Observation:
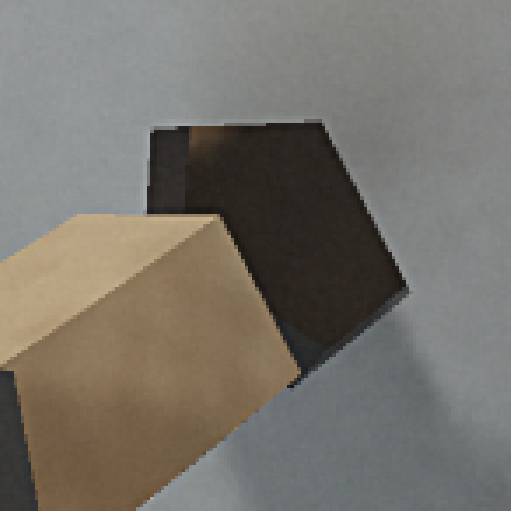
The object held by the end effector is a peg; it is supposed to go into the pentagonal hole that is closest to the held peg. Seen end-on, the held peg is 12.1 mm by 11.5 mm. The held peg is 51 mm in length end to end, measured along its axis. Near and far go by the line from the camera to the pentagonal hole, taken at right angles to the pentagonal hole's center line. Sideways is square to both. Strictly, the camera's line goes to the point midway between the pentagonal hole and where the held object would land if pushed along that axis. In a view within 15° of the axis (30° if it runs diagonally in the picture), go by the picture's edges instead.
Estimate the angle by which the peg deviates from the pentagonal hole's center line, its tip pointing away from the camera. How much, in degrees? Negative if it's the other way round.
-2.9
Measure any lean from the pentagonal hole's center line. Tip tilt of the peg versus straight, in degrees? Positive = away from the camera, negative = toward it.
-2.9°
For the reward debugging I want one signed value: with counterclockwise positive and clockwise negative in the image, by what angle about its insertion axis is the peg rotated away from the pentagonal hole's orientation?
1.9°
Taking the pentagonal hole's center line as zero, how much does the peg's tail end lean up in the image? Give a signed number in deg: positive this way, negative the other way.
4.3
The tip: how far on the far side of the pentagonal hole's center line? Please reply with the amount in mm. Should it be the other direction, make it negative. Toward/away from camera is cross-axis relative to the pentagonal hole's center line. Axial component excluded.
-0.2
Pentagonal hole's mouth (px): (261, 246)
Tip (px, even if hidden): (180, 320)
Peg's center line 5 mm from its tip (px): (108, 373)
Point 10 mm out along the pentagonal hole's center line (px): (147, 352)
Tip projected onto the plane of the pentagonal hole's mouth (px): (262, 243)
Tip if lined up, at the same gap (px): (179, 323)
